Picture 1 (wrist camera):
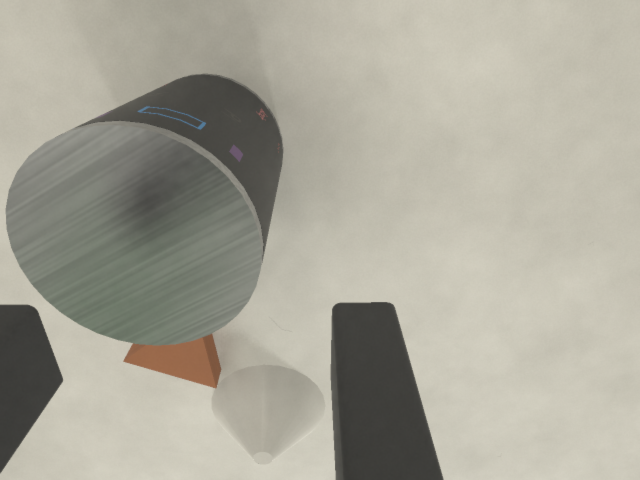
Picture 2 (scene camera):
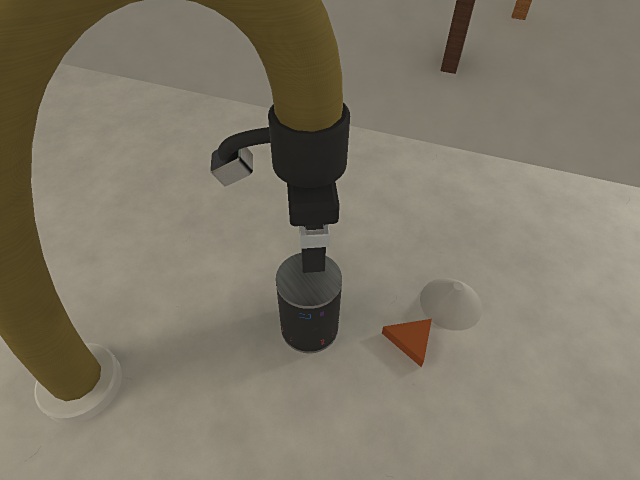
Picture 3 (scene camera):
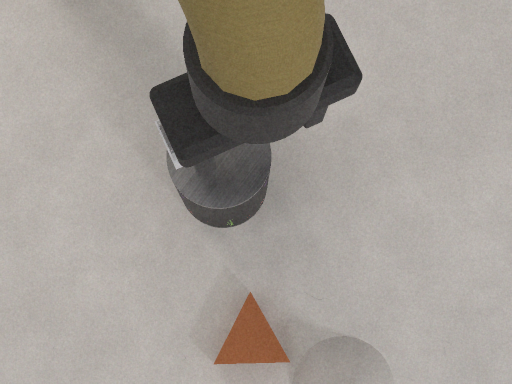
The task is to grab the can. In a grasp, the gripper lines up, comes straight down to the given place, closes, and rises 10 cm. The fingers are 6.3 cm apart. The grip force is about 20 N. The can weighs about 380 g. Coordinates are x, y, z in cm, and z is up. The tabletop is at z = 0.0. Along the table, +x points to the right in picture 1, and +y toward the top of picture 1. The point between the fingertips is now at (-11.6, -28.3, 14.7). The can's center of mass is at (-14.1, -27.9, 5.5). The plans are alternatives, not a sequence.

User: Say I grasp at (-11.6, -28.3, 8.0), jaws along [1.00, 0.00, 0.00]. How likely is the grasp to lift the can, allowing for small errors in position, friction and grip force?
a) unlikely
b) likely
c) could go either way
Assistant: a

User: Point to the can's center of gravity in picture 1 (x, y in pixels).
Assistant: (185, 185)

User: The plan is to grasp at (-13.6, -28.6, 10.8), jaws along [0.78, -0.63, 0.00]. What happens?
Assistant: A finger hits the can on the way in.

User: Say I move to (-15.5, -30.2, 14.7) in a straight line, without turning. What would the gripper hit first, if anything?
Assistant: Nothing

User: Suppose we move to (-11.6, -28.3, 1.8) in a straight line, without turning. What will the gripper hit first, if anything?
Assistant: The can

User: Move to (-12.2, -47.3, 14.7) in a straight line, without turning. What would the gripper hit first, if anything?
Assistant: Nothing
